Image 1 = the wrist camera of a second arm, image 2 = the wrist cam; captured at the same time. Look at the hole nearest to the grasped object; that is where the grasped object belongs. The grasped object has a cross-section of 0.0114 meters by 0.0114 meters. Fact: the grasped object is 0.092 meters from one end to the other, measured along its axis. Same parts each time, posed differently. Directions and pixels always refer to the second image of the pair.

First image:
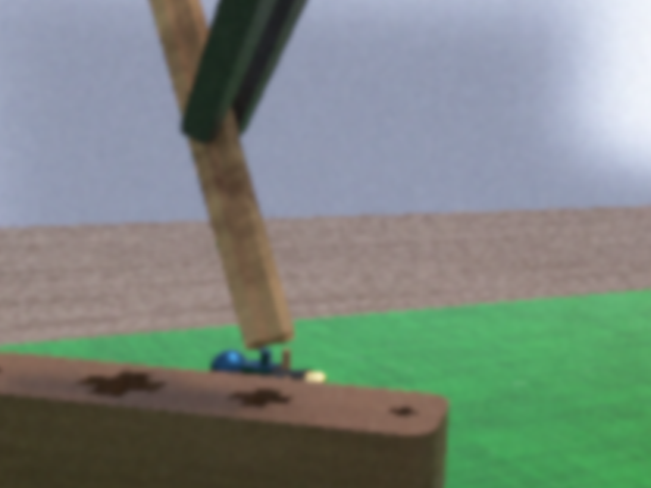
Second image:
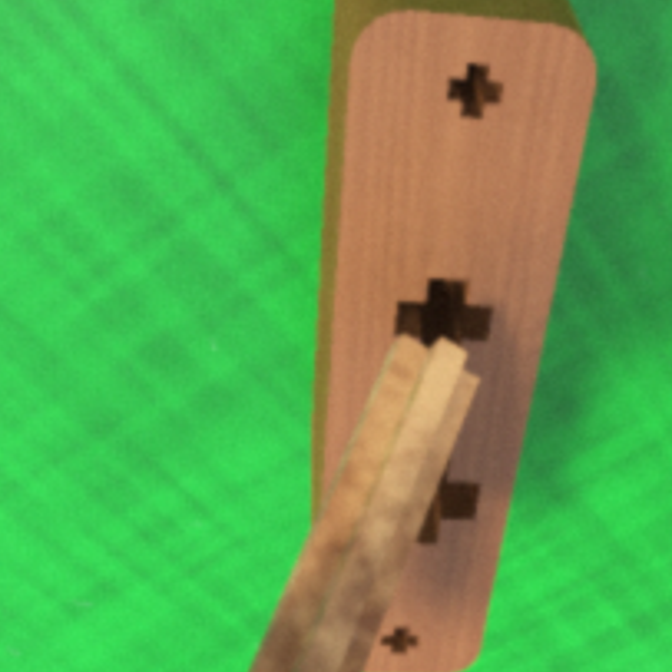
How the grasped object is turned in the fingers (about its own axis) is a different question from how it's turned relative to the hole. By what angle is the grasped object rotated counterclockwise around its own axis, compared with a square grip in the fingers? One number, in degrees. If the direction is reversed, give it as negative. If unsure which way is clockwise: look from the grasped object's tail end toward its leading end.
-19

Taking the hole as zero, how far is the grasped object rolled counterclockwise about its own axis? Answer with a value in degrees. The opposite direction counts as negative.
-22

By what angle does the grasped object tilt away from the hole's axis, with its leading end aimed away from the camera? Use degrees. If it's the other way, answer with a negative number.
-19

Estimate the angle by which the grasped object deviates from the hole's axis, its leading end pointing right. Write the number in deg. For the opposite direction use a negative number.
26

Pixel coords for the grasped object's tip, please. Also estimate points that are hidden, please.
(435, 363)

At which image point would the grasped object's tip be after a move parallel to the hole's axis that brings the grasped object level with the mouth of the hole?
(428, 312)

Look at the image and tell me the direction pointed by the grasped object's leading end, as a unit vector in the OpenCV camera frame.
[0.33, -0.86, 0.40]

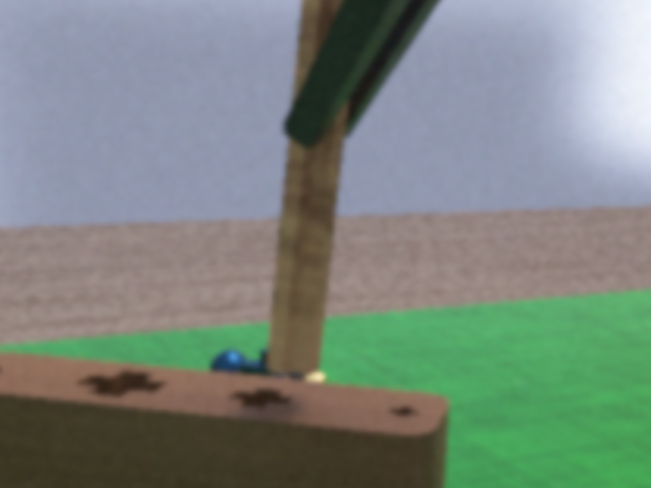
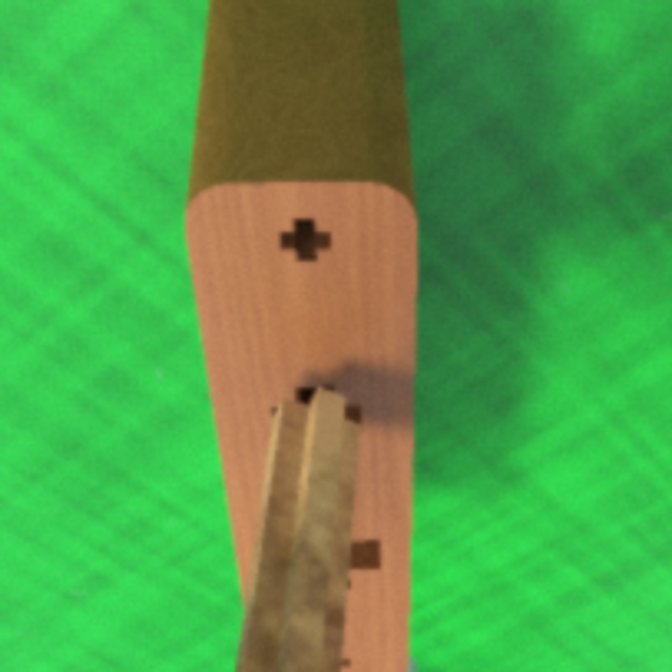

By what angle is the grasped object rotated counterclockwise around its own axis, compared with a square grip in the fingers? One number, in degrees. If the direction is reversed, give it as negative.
-19

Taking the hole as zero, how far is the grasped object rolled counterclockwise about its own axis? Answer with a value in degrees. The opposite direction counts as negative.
-24

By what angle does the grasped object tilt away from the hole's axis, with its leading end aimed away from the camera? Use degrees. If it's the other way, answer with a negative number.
4

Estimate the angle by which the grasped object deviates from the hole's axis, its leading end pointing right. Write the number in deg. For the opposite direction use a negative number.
4

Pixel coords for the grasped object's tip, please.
(317, 421)

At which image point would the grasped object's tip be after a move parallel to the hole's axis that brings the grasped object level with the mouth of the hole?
(317, 384)

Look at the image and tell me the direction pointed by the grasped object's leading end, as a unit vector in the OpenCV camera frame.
[0.00, -0.73, 0.68]

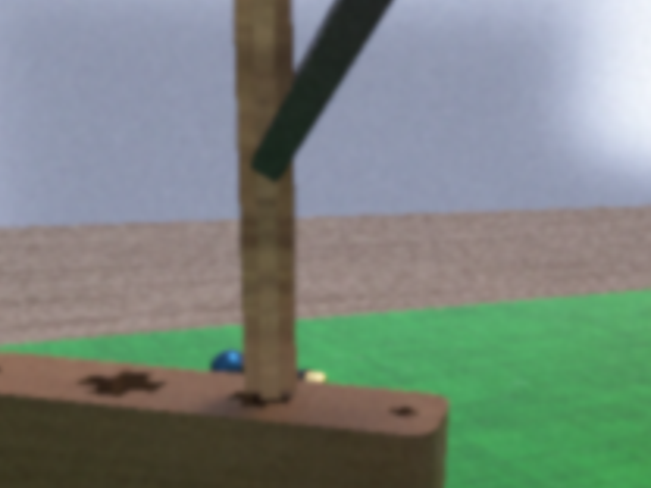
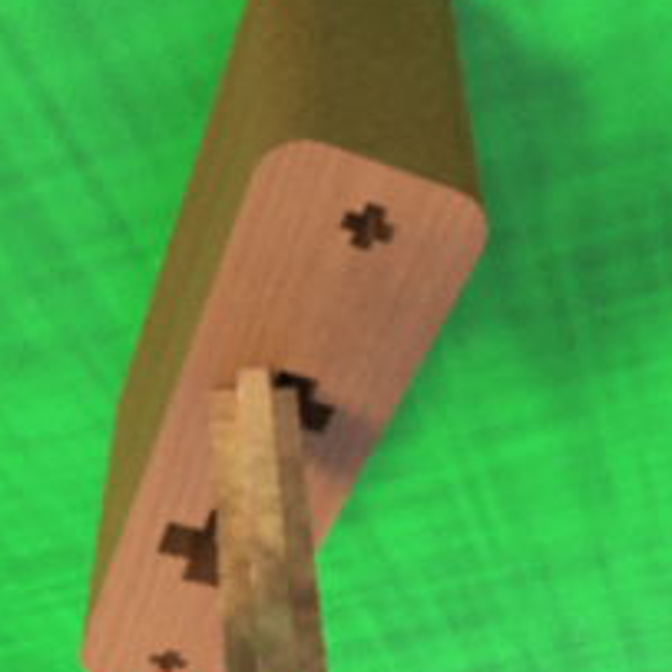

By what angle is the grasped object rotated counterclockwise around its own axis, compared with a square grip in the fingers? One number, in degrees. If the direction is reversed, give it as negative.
0

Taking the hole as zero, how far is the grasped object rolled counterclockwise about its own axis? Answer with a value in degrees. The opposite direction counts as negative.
18

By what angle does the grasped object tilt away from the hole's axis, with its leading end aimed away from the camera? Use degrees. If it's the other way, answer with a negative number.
-1

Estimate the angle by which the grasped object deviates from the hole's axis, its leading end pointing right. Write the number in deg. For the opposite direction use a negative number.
-5

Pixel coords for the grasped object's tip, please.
(253, 400)

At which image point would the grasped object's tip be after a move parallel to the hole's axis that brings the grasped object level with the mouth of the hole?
(253, 397)

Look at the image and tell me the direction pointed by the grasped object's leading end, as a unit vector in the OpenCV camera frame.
[-0.15, -0.78, 0.61]

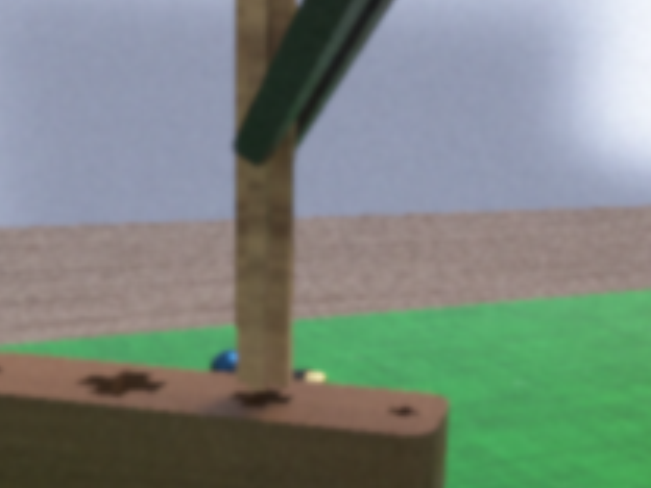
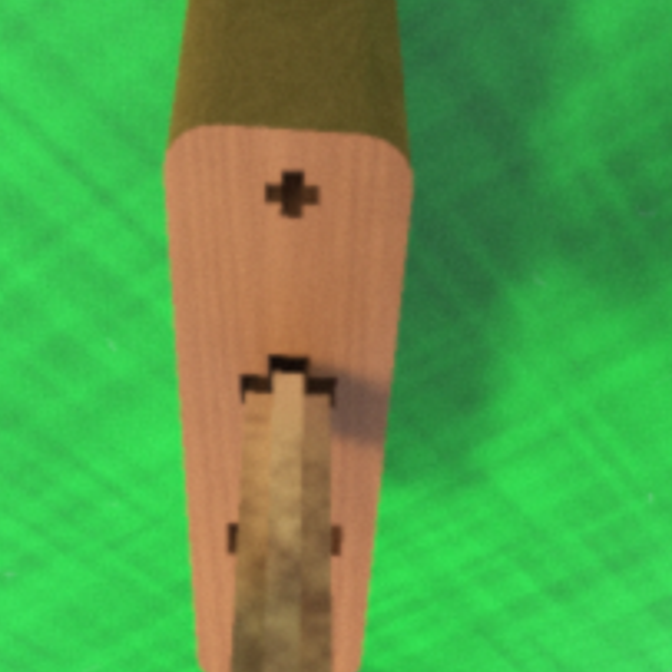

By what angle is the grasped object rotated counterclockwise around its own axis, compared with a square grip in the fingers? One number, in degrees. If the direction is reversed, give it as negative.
0

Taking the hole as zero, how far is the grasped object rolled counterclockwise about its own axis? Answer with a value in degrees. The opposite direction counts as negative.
0

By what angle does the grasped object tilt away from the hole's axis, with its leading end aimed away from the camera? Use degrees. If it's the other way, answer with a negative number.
0

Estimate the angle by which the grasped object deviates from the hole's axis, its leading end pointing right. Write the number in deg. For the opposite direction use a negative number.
0

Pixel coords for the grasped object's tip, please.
(287, 404)

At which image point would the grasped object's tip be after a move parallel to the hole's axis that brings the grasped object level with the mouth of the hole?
(287, 388)

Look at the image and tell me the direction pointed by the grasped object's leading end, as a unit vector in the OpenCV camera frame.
[-0.07, -0.77, 0.63]
